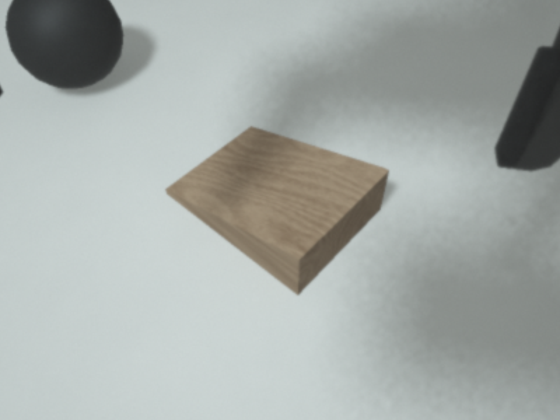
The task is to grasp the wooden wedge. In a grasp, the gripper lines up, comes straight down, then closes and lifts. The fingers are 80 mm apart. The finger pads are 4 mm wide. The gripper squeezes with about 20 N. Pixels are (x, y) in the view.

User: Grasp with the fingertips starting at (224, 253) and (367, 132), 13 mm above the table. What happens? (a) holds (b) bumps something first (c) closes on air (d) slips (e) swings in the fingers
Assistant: a
